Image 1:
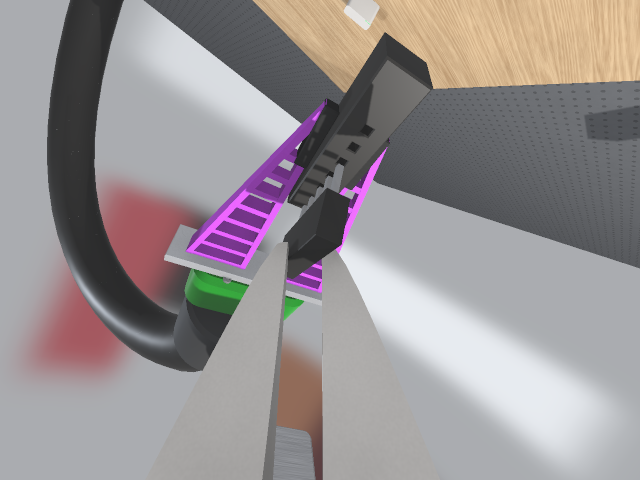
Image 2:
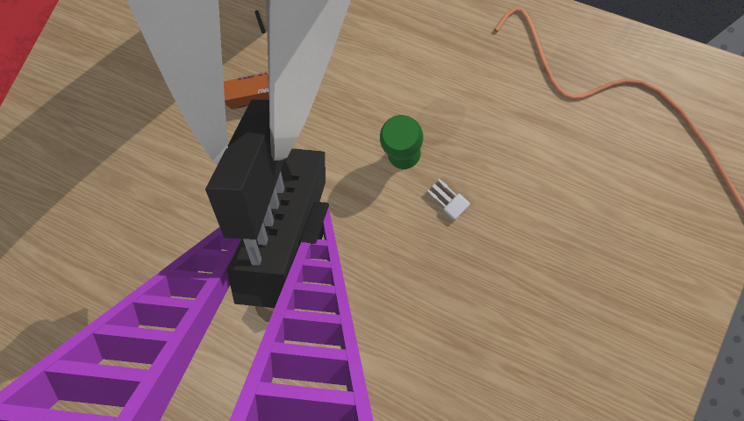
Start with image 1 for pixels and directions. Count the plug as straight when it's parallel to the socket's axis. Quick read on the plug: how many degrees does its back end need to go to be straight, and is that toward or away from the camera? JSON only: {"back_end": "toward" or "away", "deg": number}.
{"back_end": "toward", "deg": 5}
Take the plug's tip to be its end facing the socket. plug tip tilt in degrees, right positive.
6
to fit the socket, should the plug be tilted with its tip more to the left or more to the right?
left
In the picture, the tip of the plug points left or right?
right
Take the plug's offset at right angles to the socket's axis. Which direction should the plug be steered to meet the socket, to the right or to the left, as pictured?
It should be steered to the right.
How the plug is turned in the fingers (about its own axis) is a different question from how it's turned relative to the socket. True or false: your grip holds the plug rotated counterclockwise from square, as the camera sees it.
False
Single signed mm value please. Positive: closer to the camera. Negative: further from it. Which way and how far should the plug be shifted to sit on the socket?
13
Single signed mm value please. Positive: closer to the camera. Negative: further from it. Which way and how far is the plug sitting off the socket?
-13
